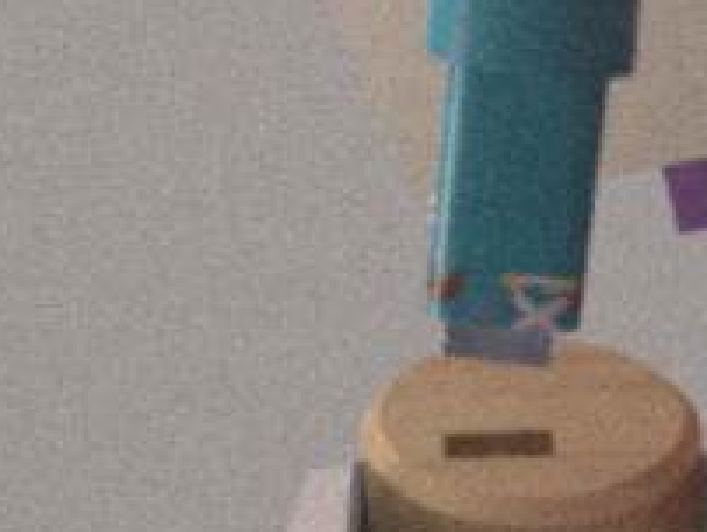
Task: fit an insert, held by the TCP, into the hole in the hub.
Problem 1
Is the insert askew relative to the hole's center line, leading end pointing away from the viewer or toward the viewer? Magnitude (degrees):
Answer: Toward, 2 deg
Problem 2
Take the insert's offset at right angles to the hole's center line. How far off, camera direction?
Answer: 2 mm too far from the camera.
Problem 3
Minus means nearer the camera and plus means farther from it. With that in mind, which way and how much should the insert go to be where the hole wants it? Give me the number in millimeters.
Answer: -2 mm
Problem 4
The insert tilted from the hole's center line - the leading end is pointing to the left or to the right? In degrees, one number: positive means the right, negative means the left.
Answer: -8
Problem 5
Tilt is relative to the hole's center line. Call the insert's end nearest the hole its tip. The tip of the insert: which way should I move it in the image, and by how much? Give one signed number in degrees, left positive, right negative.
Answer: -8°
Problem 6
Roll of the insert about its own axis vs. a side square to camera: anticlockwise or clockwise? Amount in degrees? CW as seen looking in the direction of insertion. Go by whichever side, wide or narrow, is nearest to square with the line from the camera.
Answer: Anticlockwise, 4 deg
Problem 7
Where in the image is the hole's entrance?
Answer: (498, 444)
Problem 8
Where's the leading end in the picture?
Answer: (495, 353)
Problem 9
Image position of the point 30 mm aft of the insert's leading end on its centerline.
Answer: (522, 100)
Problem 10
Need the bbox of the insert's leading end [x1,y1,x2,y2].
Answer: [444, 339, 546, 368]
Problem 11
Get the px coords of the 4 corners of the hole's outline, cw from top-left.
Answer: (443, 433), (552, 430), (557, 455), (443, 458)
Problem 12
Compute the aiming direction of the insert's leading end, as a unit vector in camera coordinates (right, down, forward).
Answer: [-0.09, 0.99, 0.15]
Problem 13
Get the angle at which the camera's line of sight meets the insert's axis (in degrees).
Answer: 65 deg
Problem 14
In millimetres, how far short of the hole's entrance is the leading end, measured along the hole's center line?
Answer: 10 mm
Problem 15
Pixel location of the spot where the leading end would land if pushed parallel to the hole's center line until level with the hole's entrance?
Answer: (498, 434)
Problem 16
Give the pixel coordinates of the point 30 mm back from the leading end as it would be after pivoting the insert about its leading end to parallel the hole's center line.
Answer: (483, 102)
